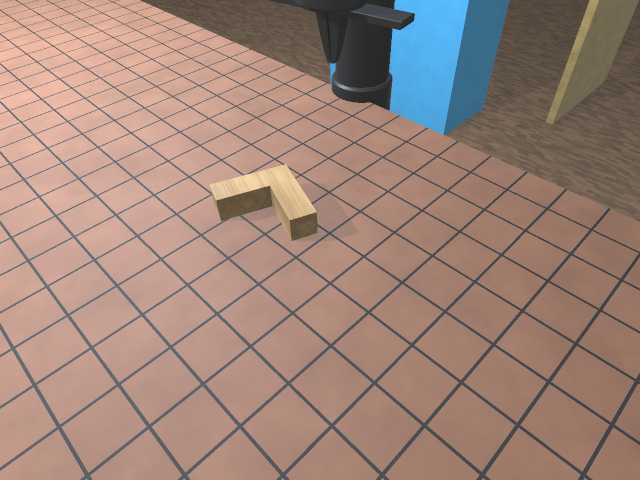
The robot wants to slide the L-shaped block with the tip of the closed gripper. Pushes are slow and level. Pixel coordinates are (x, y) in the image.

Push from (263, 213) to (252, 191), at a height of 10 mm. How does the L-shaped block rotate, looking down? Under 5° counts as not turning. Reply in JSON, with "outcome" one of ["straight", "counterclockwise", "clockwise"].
{"outcome": "clockwise"}
